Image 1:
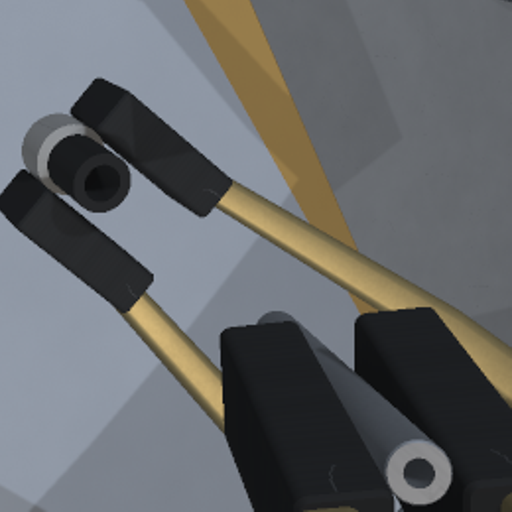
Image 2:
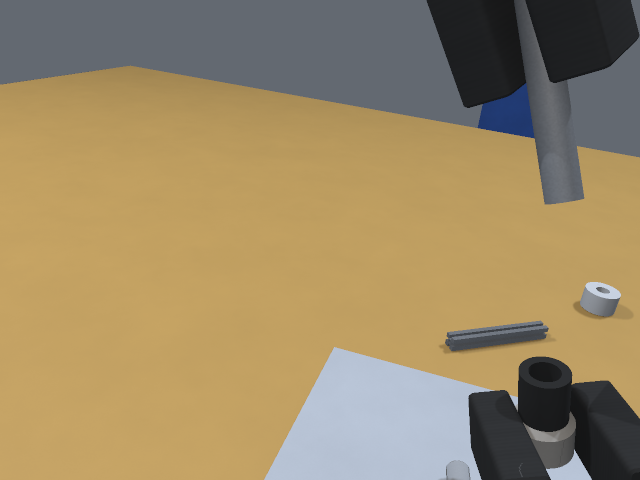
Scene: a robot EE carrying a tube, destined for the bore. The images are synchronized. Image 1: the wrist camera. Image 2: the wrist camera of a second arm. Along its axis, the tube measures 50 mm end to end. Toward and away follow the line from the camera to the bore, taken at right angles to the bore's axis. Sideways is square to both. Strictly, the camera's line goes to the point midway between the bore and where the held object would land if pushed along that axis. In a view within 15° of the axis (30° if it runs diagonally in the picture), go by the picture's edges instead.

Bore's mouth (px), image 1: (102, 183)
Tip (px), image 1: (277, 333)
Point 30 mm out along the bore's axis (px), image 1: (184, 245)
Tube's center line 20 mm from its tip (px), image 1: (321, 377)
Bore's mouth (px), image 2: (544, 371)
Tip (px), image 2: (564, 201)
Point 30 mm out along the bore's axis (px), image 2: (549, 254)
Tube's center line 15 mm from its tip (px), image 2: (551, 116)
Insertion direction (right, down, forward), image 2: [0.14, 0.90, 0.42]
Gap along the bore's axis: 46 mm
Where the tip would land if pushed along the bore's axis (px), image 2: (553, 403)
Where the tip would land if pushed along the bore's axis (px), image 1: (133, 220)

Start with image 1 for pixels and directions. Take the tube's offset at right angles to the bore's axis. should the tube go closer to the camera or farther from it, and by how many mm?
closer to the camera, 10 mm

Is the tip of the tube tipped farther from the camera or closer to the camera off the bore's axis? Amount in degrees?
21 degrees farther

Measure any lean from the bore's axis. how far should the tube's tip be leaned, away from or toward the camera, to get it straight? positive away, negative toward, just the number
-21°

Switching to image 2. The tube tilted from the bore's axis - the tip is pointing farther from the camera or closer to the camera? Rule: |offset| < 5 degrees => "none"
Closer

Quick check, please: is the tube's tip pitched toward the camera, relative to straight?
Yes

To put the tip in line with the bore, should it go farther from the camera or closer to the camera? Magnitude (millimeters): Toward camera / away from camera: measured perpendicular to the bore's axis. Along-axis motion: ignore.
10 mm farther

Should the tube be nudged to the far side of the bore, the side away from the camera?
Yes
